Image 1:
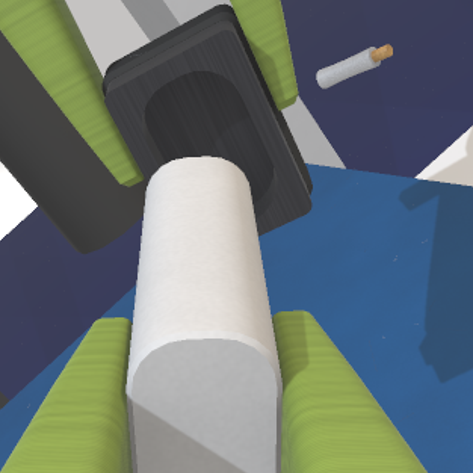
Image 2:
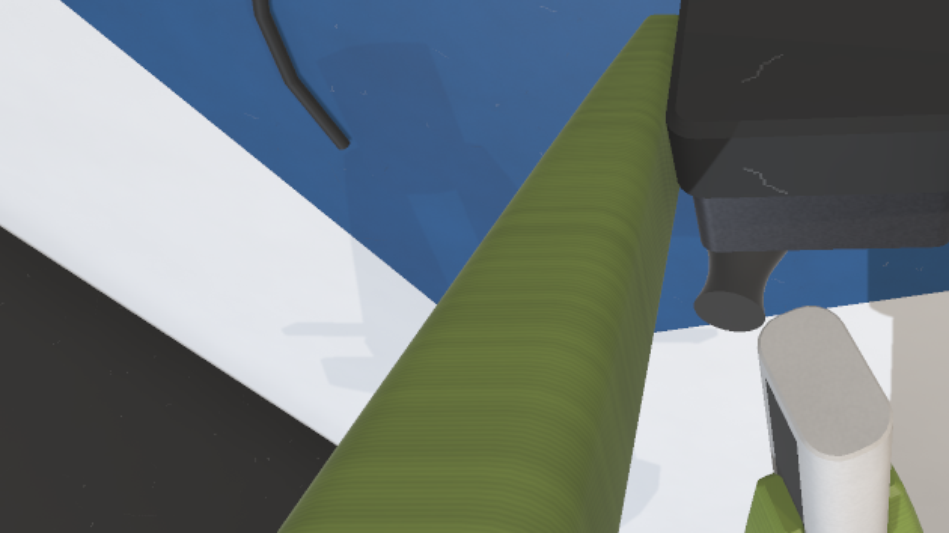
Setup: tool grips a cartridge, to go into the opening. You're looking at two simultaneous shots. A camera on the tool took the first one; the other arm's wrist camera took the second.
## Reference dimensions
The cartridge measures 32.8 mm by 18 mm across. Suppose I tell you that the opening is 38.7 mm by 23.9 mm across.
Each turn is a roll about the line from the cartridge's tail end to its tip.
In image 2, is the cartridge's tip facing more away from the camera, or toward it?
toward
